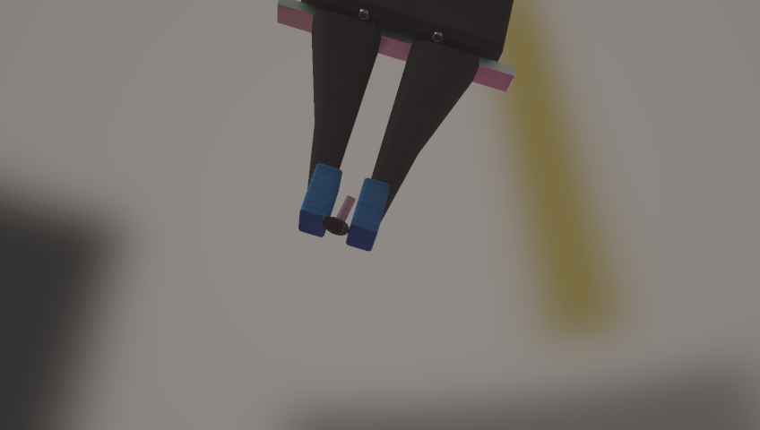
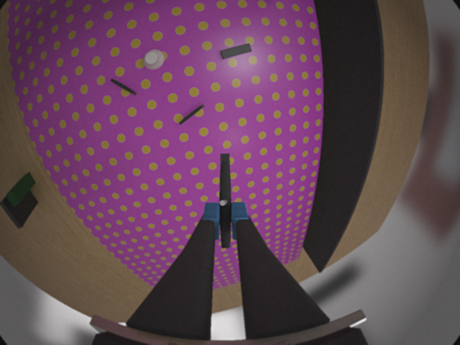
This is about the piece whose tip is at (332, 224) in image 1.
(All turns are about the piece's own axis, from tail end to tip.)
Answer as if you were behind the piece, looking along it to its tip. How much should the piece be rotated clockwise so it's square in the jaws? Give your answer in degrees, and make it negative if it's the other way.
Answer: +10
